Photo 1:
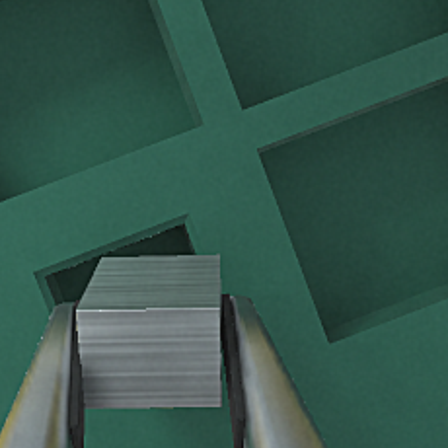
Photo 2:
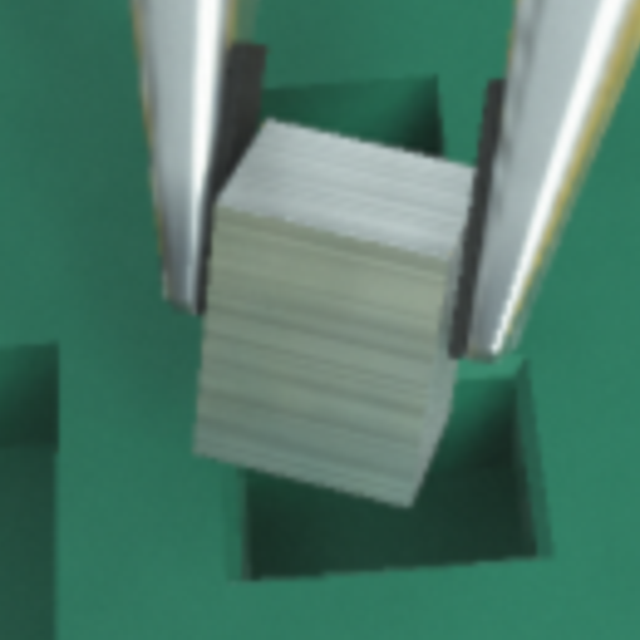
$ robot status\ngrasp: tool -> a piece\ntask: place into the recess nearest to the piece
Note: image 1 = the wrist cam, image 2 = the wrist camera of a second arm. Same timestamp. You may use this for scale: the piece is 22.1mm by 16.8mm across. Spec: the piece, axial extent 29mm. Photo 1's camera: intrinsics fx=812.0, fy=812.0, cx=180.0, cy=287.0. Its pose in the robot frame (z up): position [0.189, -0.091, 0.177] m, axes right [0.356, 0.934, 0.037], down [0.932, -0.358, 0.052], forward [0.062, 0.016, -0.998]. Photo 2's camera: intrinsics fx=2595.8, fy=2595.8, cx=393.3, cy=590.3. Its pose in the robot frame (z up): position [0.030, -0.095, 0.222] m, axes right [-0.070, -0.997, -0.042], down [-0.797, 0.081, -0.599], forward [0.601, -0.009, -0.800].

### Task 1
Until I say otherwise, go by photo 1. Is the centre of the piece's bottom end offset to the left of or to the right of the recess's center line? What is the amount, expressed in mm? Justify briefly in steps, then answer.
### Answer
Leading end at (162, 298), recess at (136, 307)
Gap along the axis ≈ 5.9 mm
Pushed straight in, it lands at (162, 296)
Its miss has a component of 25.9 px to the right
Scale that way ≈ 5.08 px/mm
Offset = 25.9 / 5.08 = 5.1 mm
So: 5.1 mm right
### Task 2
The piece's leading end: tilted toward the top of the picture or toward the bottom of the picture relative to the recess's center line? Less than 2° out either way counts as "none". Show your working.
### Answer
Leading end at (162, 298)
20 mm back along its center line: (154, 338)
If it were straight, that would be at (164, 306)
The difference has a component of 32.8 px toward the bottom of the picture
At about 6.01 px/mm, that's 32.8 / 6.01 = 5.5 mm
Its tail end leans asin(5.5 / 20) = 16° that way, so its leading end points toward the top of the picture
So: up
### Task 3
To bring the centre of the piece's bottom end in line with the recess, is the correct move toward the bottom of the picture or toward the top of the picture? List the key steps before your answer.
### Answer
Leading end at (162, 298), recess at (136, 307)
Gap along the axis ≈ 5.9 mm
Pushed straight in, it lands at (162, 296)
Its miss has a component of 11.0 px toward the top of the picture
Scale that way ≈ 5.06 px/mm
Offset = 11.0 / 5.06 = 2.2 mm
So: down
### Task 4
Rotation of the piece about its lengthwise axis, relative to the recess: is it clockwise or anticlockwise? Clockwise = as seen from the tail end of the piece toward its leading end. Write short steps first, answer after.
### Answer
Across its leading end, its midline runs from (104, 299) to (221, 297)
Matched to the recess, that would run from (109, 316) to (217, 279)
So it's rolled about 19° clockwise
So: clockwise
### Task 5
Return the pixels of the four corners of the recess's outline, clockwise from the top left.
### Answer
(43, 276), (184, 222), (228, 337), (88, 391)
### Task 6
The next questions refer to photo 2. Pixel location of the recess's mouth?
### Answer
(381, 465)
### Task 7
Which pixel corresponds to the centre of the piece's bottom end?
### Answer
(323, 434)
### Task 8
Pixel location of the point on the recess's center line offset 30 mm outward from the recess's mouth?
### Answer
(366, 259)
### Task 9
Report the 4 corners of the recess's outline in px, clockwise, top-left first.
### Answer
(232, 388), (513, 365), (537, 547), (240, 571)
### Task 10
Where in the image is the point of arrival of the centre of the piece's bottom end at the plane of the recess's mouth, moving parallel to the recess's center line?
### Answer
(327, 471)
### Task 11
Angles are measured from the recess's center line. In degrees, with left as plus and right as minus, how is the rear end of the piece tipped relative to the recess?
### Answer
-10°
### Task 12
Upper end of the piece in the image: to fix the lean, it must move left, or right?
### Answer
left
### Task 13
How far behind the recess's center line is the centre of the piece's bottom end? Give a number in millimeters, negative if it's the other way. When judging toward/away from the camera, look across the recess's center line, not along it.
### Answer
-0.2
